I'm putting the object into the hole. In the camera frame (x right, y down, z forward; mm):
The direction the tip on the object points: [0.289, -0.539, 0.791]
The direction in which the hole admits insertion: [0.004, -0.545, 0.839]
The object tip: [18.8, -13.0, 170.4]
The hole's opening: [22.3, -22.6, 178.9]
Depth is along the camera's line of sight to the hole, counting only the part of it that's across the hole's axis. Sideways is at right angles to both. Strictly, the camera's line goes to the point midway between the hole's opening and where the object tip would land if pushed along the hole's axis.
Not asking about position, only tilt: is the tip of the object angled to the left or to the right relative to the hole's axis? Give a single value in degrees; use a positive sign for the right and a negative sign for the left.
16

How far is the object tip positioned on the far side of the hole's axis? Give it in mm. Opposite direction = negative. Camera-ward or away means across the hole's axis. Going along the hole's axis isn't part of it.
2

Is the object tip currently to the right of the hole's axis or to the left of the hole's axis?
left
